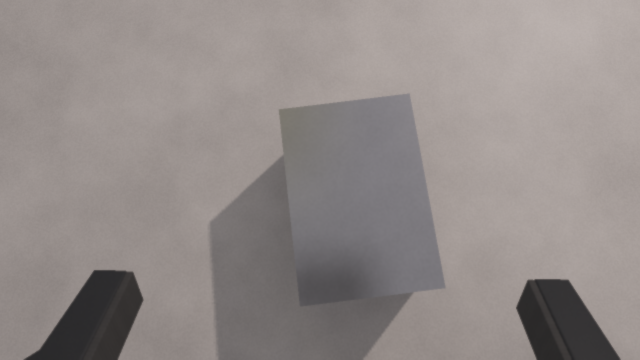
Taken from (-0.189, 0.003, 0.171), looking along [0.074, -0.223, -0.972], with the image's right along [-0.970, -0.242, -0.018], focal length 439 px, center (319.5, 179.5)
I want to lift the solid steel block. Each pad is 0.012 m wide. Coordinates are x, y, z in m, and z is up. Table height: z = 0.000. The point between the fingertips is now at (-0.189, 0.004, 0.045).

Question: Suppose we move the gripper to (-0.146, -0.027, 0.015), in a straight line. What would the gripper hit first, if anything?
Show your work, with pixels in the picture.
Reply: Path of the gripper's tip: (328, 289) to (234, 173)
Height above the table: 0.045 m to 0.015 m
After 0.035 m, a finger hits the solid steel block at (444, 288).
Answer: The solid steel block

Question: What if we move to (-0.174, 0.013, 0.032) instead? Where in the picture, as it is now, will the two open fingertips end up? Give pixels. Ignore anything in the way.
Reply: (102, 300) and (448, 308)

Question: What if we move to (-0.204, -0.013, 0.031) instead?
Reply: (221, 243) and (558, 249)

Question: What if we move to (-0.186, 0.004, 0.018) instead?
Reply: (165, 283) and (477, 289)

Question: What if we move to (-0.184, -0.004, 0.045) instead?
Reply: (134, 250) and (509, 258)

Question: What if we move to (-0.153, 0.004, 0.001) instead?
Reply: (101, 262) and (377, 268)

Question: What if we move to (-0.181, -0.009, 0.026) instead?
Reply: (155, 239) and (477, 245)
